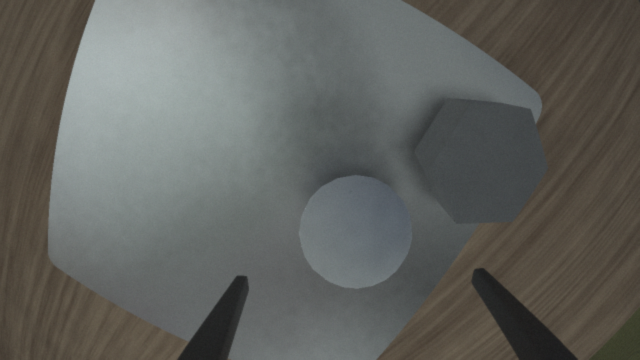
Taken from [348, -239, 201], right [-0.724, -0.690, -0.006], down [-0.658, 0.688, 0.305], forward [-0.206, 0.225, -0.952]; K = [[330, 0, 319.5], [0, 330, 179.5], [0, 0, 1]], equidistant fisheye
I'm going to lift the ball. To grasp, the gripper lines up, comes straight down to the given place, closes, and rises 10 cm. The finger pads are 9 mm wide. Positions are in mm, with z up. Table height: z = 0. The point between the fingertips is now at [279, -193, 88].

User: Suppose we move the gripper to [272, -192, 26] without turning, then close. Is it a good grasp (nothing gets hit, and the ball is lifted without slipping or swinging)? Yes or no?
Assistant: Yes

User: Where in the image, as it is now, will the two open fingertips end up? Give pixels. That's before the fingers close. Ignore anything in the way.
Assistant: [276, 229] and [437, 226]

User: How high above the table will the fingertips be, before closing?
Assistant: 26 mm

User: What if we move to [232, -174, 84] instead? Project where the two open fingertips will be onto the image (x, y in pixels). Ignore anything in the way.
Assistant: [301, 352] and [483, 338]

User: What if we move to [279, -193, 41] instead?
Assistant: [265, 232] and [440, 229]

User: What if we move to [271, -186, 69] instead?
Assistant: [260, 278] and [456, 272]

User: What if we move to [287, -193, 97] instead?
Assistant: [228, 283] and [471, 277]
